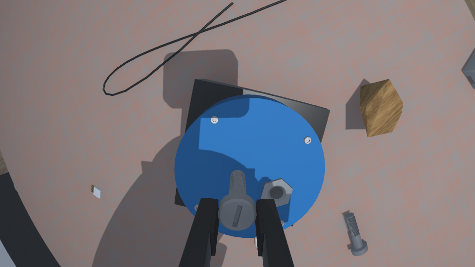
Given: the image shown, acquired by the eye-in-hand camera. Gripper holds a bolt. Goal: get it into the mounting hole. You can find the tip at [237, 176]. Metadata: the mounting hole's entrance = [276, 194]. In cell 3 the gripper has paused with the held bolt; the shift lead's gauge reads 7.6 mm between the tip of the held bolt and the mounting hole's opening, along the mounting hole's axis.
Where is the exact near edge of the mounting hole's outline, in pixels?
[276, 187]
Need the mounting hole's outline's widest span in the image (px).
14
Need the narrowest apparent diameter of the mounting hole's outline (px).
12
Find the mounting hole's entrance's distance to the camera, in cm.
18.4 cm
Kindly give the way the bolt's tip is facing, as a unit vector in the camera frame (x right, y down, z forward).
[0.01, -0.23, 0.97]
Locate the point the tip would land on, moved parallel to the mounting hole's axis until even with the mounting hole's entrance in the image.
[237, 172]
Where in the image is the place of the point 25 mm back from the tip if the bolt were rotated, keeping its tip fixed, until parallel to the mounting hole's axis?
[237, 192]
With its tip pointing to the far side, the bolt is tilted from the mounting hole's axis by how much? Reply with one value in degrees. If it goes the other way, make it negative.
0.0
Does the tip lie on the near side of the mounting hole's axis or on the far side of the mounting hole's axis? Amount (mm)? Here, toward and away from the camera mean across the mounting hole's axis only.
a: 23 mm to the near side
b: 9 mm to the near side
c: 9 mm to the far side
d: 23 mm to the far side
a
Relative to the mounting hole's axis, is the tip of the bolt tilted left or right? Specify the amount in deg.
0.0°
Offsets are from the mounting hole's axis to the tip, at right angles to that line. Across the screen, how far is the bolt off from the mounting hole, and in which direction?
25 mm to the left
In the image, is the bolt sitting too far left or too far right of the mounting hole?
Left
